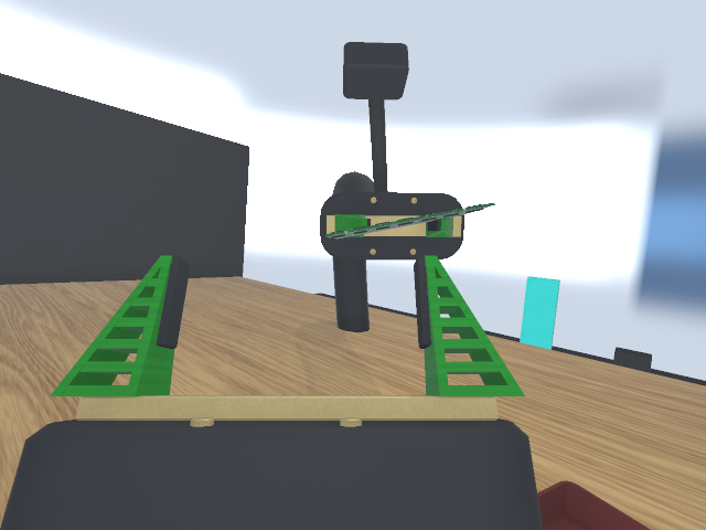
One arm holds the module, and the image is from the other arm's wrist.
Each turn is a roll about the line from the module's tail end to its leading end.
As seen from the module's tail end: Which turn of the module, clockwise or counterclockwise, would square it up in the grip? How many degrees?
counterclockwise, 11°
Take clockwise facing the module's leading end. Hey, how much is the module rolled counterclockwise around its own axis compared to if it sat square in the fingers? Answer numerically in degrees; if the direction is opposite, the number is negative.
11
